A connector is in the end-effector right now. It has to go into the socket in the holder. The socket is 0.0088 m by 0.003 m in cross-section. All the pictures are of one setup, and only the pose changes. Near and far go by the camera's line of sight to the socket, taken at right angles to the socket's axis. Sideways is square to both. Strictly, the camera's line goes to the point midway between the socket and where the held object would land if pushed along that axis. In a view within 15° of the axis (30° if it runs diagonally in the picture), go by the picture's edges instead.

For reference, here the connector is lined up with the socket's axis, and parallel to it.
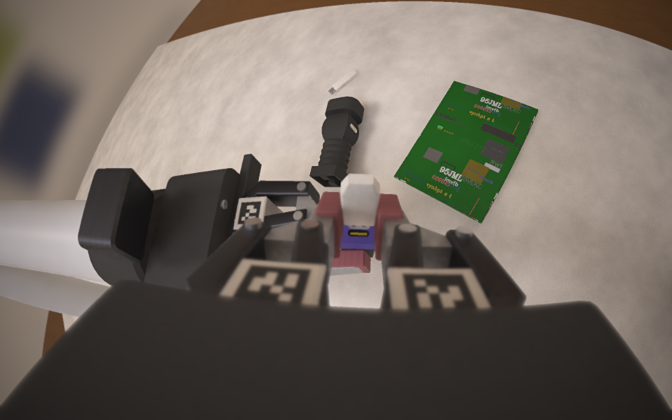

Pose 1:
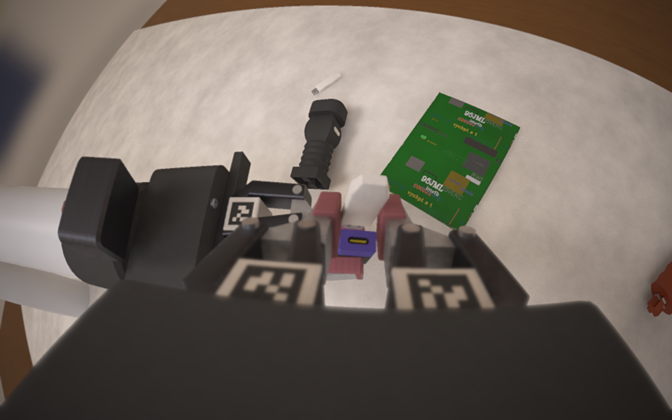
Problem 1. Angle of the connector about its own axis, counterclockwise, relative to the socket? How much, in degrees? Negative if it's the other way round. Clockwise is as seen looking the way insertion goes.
0

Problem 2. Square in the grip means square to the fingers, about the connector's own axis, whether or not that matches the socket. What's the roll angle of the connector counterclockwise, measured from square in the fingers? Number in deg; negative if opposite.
0

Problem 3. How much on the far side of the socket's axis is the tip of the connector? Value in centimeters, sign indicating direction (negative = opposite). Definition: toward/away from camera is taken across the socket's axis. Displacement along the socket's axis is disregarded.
0.09

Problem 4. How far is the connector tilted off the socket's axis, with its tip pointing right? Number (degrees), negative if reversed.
-1

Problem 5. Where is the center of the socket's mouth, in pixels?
(358, 240)

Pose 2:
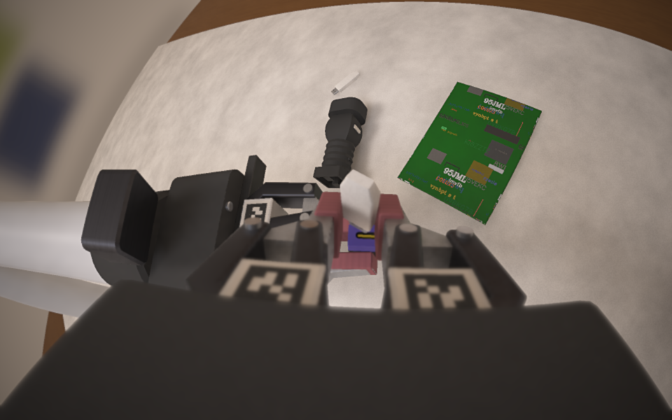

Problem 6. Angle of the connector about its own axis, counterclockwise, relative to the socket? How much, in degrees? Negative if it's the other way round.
-29

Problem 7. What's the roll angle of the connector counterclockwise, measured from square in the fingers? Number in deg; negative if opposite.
-29

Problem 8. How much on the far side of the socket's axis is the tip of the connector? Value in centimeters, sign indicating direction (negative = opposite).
0.07

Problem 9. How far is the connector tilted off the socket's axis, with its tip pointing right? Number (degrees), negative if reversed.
0

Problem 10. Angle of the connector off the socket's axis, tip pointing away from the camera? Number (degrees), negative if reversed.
0

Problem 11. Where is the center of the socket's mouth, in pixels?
(366, 235)

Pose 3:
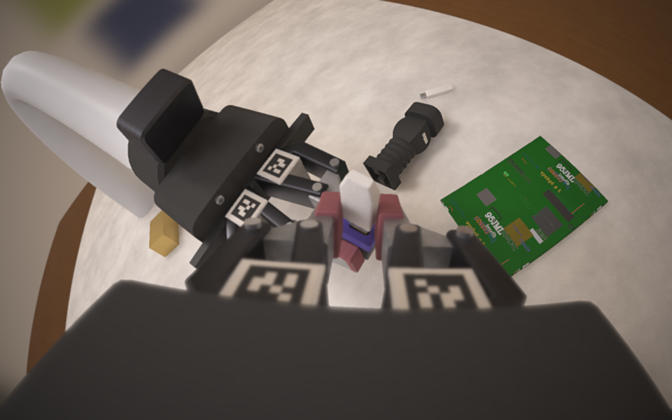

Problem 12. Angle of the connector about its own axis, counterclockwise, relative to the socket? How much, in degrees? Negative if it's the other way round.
0

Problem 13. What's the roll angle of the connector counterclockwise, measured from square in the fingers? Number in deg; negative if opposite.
-28

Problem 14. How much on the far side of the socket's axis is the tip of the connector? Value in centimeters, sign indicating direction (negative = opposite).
0.00

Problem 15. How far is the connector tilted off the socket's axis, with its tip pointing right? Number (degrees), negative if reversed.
0

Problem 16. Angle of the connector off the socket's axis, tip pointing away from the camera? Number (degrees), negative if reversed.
0

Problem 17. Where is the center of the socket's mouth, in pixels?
(359, 228)

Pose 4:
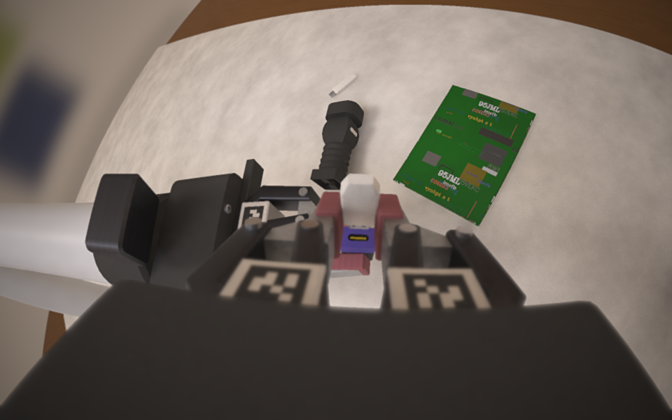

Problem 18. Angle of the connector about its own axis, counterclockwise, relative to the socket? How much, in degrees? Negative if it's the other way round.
0

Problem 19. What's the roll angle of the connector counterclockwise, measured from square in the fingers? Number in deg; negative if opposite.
0

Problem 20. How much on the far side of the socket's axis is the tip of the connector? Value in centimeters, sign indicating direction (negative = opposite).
0.02

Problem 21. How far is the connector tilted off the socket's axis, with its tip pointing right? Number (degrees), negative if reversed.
0

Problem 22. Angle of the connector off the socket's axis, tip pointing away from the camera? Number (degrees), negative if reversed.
0

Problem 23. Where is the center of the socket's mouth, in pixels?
(358, 237)

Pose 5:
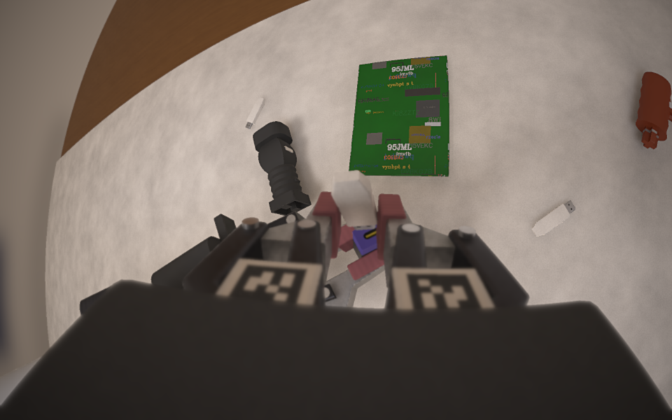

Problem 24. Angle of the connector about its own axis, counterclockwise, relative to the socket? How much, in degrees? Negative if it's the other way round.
-26

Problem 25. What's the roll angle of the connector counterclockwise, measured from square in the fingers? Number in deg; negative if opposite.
3

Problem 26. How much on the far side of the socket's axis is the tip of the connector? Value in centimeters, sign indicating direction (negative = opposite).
-0.09

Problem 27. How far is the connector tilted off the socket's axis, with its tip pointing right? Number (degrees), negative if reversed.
9

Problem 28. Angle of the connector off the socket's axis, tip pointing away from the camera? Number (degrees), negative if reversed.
0

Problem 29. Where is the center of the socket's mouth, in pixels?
(373, 232)

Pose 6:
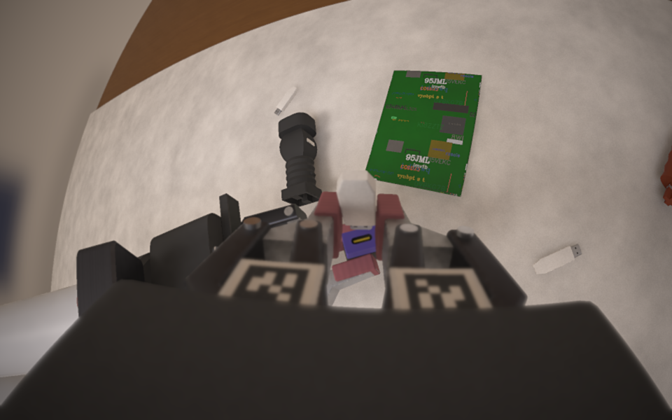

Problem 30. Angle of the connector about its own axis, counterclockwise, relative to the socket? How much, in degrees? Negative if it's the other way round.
-18

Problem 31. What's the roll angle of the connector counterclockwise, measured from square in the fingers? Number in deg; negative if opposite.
0

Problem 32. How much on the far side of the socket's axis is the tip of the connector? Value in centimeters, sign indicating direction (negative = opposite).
0.14

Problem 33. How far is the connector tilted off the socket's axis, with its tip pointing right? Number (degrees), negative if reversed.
3

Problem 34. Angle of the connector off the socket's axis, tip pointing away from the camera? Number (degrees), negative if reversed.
-1

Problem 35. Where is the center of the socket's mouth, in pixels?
(361, 239)
